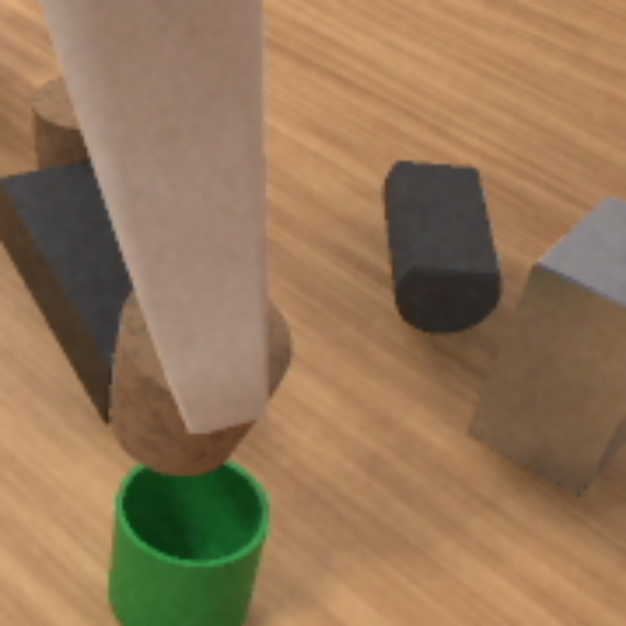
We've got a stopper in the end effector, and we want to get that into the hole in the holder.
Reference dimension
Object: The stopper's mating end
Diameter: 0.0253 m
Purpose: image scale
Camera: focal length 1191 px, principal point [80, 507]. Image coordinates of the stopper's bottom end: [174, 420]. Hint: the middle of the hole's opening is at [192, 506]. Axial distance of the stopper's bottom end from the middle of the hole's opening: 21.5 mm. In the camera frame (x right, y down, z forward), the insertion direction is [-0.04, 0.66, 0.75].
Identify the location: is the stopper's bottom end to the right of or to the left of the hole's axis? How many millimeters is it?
left, 5.4 mm
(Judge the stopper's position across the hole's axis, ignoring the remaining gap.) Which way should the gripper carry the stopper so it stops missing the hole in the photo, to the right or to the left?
It should carry it to the right.
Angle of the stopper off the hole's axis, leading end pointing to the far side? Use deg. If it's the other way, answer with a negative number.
+9
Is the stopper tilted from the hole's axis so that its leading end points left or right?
left
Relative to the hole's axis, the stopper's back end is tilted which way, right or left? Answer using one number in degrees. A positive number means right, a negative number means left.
+8
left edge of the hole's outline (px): [123, 496]
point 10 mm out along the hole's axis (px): [198, 468]
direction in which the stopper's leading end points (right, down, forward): [-0.15, 0.51, 0.84]
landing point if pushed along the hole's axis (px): [162, 504]
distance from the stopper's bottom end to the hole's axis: 5.4 mm
